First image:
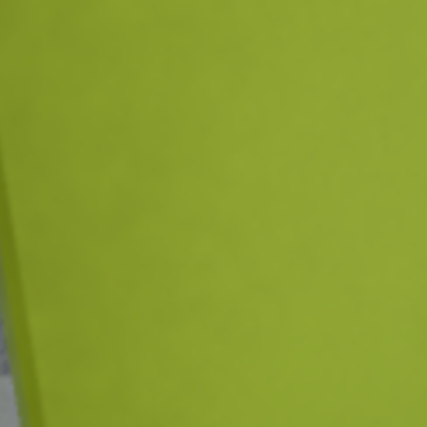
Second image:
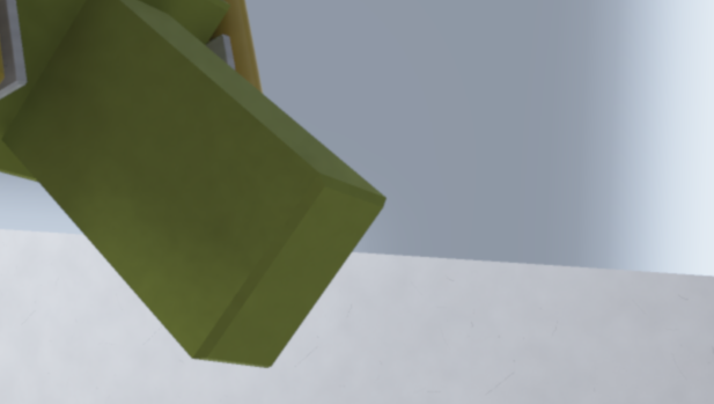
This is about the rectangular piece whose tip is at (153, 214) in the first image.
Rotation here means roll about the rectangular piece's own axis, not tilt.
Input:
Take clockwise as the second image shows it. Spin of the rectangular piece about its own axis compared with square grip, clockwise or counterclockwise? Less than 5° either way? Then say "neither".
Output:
clockwise

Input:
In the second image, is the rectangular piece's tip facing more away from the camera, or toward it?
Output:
toward

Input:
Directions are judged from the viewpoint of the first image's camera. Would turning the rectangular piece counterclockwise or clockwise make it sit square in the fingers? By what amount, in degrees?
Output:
clockwise, 11.0°

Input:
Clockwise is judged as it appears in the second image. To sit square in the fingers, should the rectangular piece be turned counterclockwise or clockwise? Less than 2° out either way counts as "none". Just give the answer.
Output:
counterclockwise
